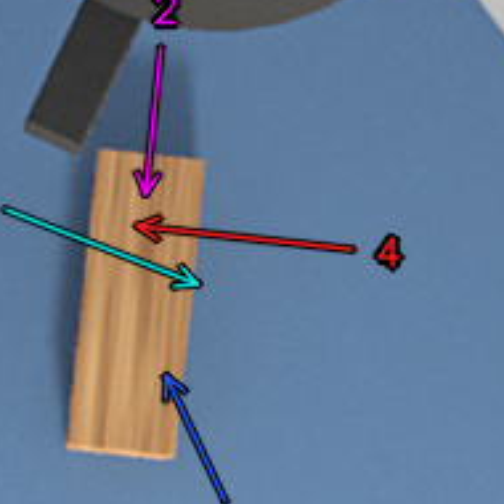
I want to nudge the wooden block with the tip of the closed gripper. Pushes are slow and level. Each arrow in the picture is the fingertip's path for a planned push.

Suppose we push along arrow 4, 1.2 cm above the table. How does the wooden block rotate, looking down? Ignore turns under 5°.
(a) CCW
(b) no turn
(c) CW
a
